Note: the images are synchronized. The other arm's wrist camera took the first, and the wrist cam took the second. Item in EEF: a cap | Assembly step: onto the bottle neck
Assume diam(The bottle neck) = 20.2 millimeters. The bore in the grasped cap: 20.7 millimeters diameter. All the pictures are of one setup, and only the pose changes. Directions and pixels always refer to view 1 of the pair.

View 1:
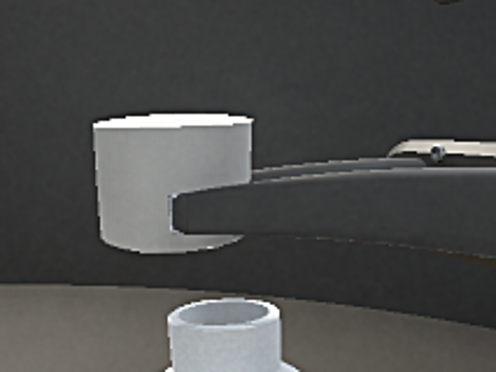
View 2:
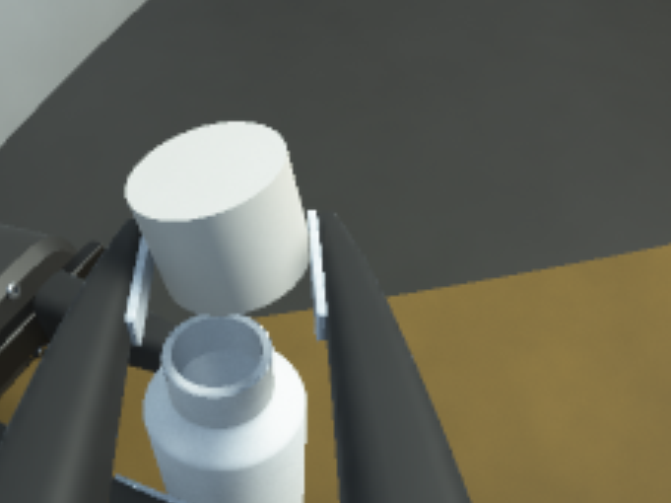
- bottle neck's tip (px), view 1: (223, 312)
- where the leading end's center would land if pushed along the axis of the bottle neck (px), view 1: (180, 312)
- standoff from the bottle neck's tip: 15.4 mm

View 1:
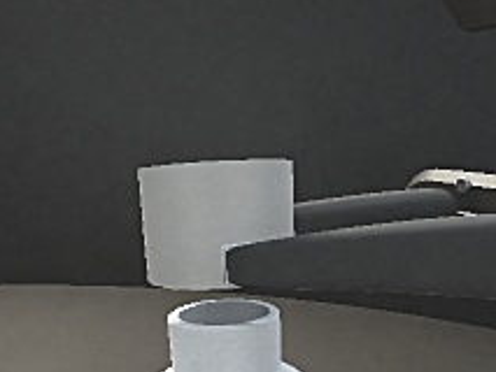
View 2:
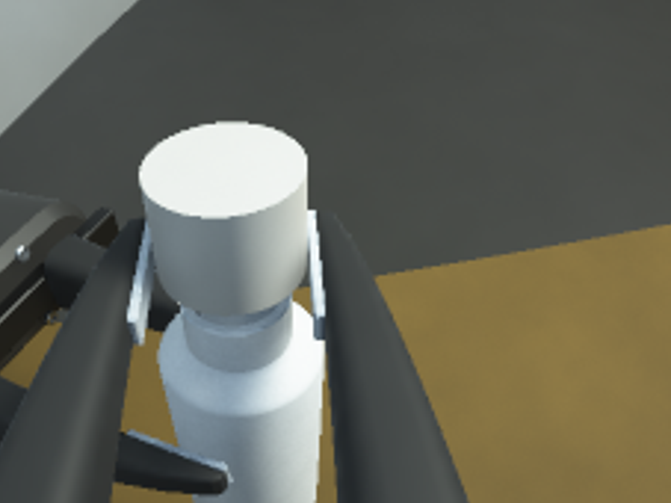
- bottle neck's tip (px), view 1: (223, 312)
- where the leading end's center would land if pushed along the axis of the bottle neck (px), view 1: (223, 312)
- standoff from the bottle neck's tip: 7.1 mm

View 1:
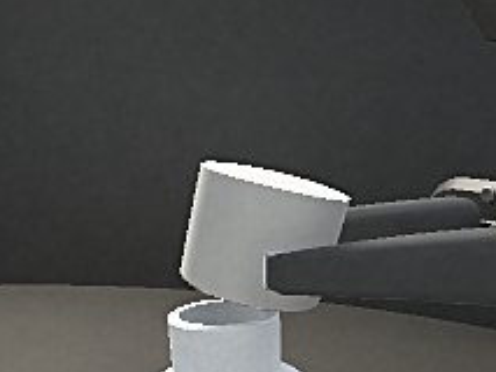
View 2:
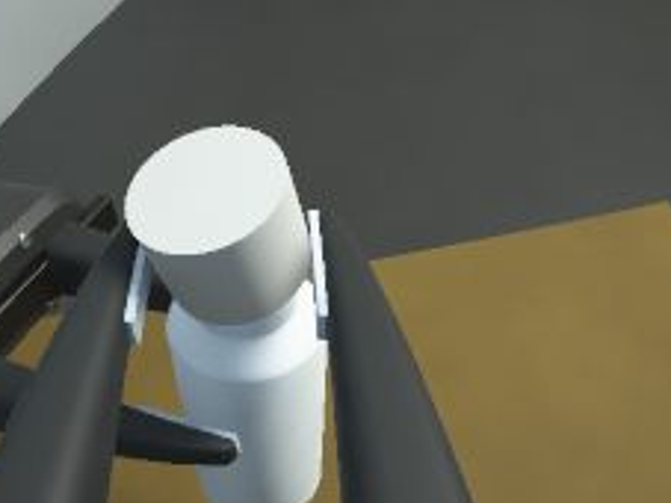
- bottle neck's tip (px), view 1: (223, 312)
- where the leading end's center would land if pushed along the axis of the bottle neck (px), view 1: (251, 307)
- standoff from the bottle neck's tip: 4.7 mm

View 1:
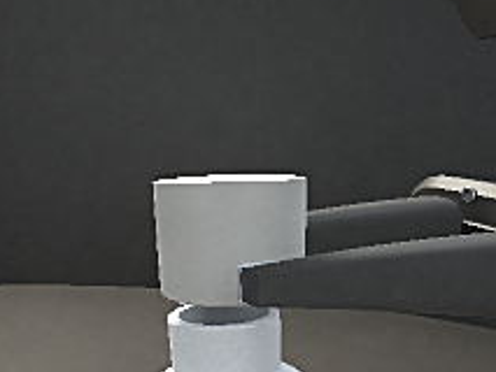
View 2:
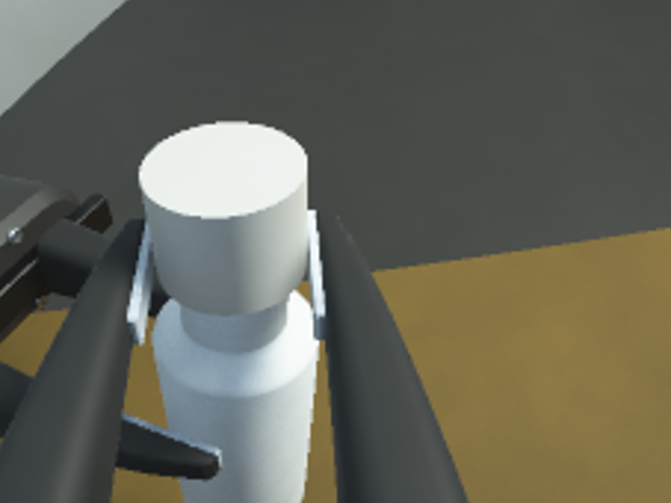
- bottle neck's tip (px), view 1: (223, 312)
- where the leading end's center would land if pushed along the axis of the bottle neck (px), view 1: (233, 310)
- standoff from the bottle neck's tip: 4.3 mm

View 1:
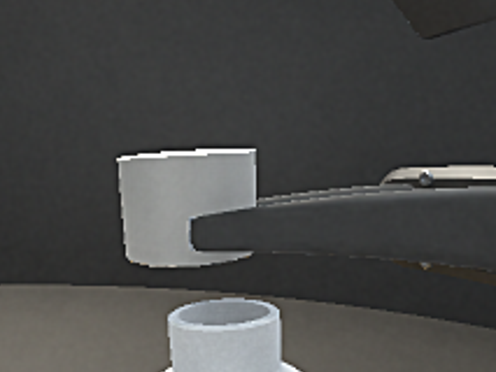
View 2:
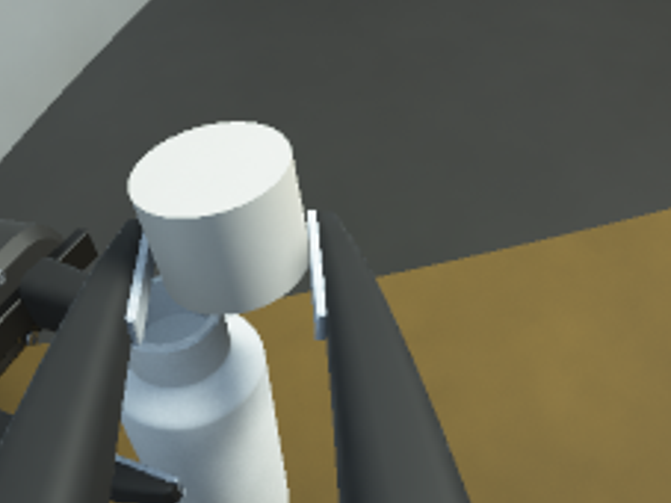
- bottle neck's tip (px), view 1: (223, 312)
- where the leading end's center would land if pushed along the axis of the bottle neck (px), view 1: (194, 297)
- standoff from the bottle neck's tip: 9.7 mm

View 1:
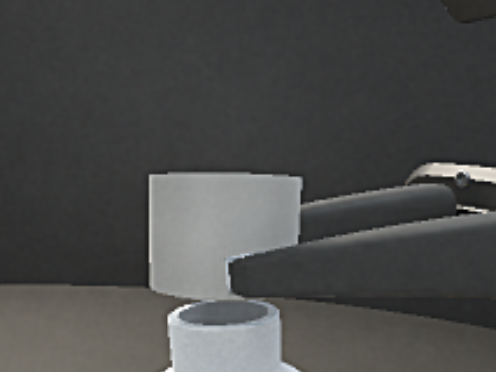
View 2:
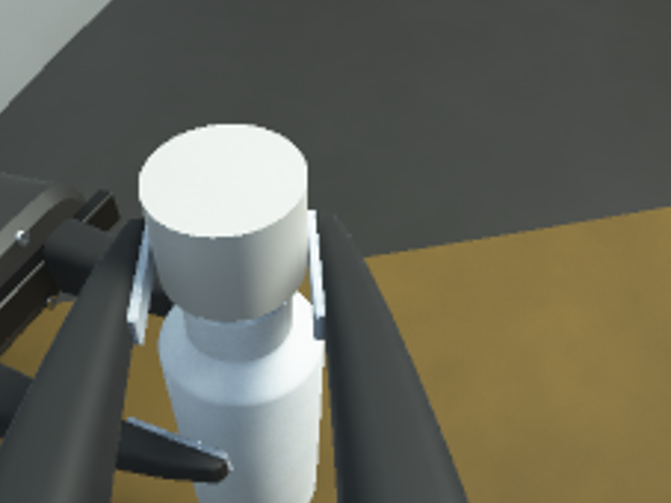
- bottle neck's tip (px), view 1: (223, 312)
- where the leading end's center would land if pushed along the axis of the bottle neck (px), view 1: (224, 312)
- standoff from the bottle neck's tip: 4.9 mm
